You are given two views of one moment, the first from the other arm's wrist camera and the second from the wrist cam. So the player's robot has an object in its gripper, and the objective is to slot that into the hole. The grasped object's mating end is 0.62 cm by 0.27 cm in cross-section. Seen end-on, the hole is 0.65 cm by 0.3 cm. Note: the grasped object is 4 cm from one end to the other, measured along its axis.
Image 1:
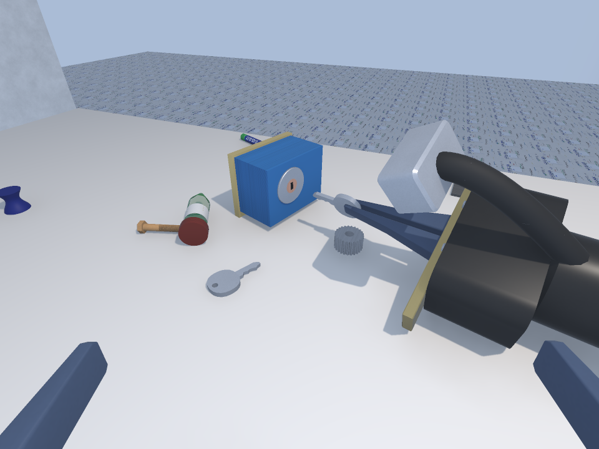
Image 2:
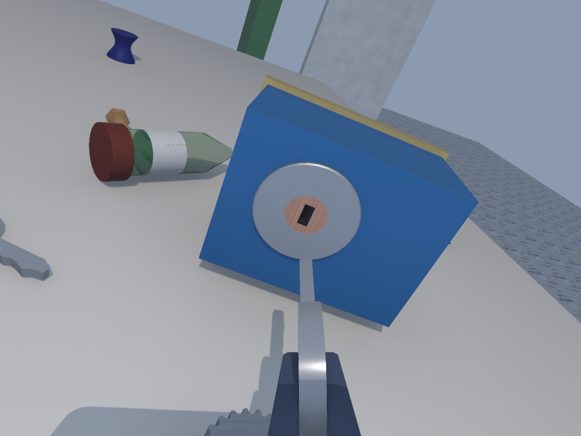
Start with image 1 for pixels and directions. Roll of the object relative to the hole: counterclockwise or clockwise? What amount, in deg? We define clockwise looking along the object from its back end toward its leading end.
counterclockwise, 22°
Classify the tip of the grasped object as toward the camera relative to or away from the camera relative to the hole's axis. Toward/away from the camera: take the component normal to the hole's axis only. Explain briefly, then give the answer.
Image 1: leading end at [313, 194], hole at [291, 185]
Image 2: leading end at [305, 262], hole at [305, 215]
Let g be the gap along the axis, d the offset away from image 1's camera, and s the offset downward in image 1
s ≈ -0.5 mm
In image 1 it looks 18.3 mm out along the axis: 0.8 g + 0.59 d = 18.3
In image 2 it looks 1.1 mm across the axis (right is positive): 0.61 d - 0.79 s = 1.1
Solving: g = 22.0 mm, d = 1.2 mm
Final answer: away
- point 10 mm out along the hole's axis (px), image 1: [301, 189]
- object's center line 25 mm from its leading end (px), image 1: [342, 204]
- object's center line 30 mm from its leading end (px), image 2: [310, 374]
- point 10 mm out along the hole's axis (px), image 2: [303, 233]
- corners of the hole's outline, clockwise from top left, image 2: [305, 203], [315, 207], [306, 226], [296, 222]
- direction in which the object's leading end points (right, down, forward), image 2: [0.01, -0.50, 0.87]
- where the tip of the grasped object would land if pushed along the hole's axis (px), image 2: [309, 217]
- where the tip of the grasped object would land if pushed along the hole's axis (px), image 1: [292, 185]
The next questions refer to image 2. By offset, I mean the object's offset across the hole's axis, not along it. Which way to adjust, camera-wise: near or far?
Near.
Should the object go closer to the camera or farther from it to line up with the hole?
Closer
